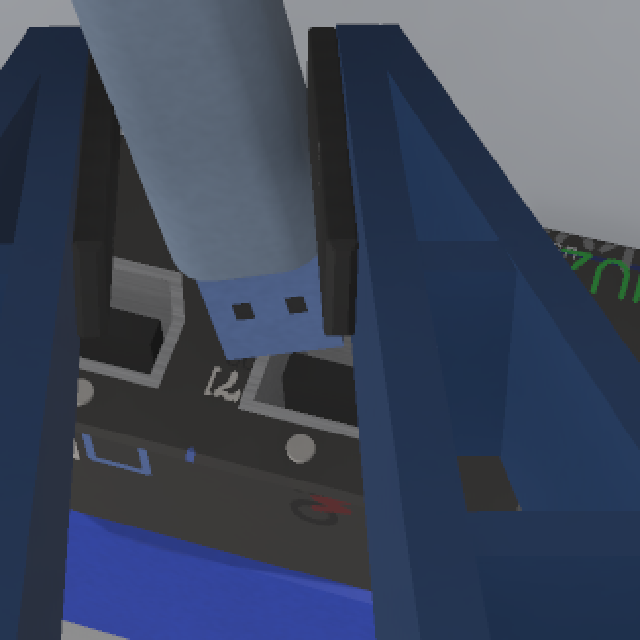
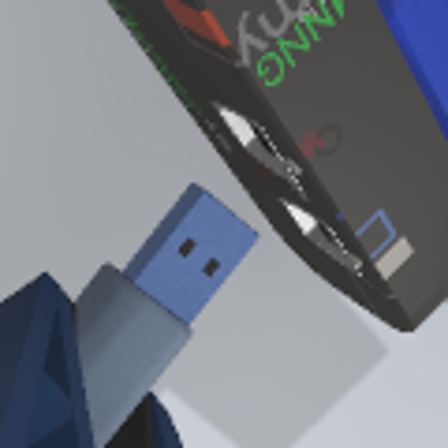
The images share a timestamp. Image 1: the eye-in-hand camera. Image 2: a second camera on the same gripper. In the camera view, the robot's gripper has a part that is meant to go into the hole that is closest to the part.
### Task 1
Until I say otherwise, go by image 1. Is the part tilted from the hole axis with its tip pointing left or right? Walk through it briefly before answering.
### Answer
Tip at [284, 311]
30 mm back along its center line: [188, 20]
If it were straight, that would be at [257, 29]
The difference has a component of 68.7 px left
At about 17.45 px/mm, that's 68.7 / 17.45 = 3.9 mm
Its tail end leans asin(3.9 / 30) = 7° that way, so its tip points right
So: Right
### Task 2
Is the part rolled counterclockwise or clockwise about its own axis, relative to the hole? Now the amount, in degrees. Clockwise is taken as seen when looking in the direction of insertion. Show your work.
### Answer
Across its tip, its midline runs from [227, 318] to [342, 304]
Matched to the hole, that would run from [230, 302] to [340, 320]
So it's rolled about 19° counterclockwise
So: Counterclockwise, 19°
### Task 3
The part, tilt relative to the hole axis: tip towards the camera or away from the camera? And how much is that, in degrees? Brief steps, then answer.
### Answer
If it were straight, the part would be seen about 33° from end-on
It's seen about 36° from end-on
Its tail end leans 36 - 33 = 3° away from the camera, so its tip points towards the camera
So: Towards, 3°
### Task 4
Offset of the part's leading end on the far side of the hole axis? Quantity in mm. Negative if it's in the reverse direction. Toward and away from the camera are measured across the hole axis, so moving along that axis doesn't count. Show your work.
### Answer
Image 1: tip at [284, 311], hole at [328, 368]
Image 2: tip at [221, 205], hole at [253, 141]
Let g be the gap along the axis, d the offset away from image 1's camera, and s the offset to the right in image 1
s ≈ -2.7 mm
In image 1 it looks 4.1 mm out along the axis: 0.51 g + 0.86 d + 0.02 s = 4.1
In image 2 it looks 6.9 mm out along the axis: 0.98 g + 0.19 d - 0.07 s = 6.9
Solving: g = 6.7 mm, d = 0.9 mm
So: +0.9
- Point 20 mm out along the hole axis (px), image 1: [317, 205]
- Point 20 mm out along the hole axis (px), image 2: [117, 281]
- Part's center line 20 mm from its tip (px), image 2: [103, 355]
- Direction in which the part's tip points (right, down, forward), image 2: [0.61, -0.78, -0.15]
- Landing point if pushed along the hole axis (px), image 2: [266, 158]
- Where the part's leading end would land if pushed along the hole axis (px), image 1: [289, 361]
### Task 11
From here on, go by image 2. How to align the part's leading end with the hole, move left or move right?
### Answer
Left
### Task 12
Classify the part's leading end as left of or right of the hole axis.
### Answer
Right
